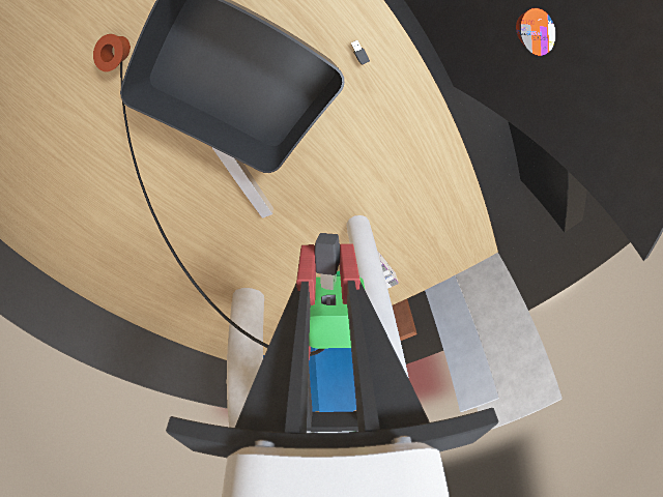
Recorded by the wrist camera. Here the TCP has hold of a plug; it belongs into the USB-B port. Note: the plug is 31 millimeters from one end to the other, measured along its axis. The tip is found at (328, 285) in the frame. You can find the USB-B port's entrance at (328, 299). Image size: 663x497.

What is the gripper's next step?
Twist the plug 12.4° anticlockwise, as seen from its tail end. Then guide it straight in.
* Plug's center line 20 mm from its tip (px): (327, 256)
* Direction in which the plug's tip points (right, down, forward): [0.02, 0.85, 0.53]
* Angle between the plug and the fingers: 90.3°
